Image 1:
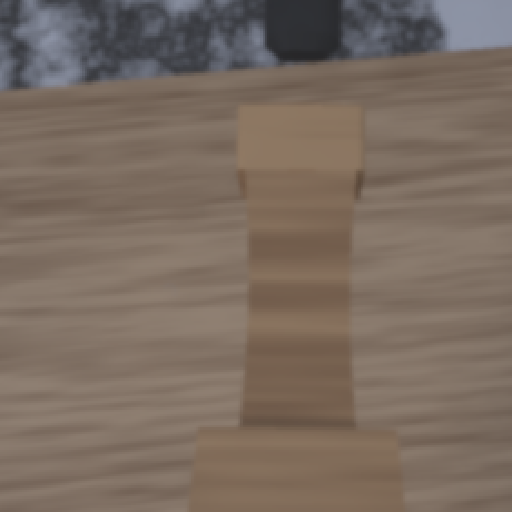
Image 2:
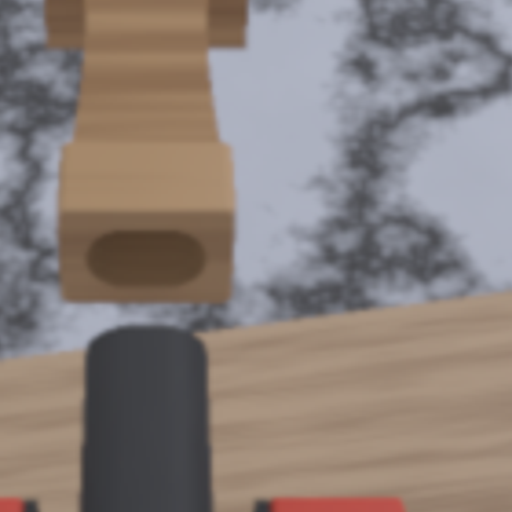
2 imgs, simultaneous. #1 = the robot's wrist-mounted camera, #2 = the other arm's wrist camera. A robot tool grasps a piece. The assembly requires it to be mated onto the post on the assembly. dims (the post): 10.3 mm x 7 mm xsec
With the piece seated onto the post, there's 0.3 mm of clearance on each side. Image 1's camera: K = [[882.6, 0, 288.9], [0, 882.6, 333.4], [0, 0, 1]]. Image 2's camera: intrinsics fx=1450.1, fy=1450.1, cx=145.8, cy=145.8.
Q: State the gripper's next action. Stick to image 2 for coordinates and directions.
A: It's lined up and straight, so slide it straight on.

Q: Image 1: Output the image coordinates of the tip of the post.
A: (302, 56)

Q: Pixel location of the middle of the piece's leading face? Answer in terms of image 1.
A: (301, 122)

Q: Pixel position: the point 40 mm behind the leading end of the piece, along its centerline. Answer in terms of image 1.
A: (297, 430)

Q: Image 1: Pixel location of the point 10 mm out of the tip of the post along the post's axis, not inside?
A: (301, 129)

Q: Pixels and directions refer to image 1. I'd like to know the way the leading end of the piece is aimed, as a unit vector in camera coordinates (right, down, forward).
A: [0.01, -0.99, 0.15]

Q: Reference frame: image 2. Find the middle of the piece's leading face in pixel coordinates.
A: (146, 259)

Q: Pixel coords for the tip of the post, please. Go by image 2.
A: (146, 337)

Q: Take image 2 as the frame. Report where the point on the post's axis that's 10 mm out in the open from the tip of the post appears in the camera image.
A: (146, 251)

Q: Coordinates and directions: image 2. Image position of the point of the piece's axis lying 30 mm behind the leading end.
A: (146, 48)

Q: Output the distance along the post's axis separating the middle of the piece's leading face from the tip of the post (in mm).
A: 9.1 mm

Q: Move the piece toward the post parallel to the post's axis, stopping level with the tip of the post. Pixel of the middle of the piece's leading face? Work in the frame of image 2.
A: (146, 337)

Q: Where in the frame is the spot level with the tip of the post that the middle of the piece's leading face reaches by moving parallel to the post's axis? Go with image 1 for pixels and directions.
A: (302, 56)
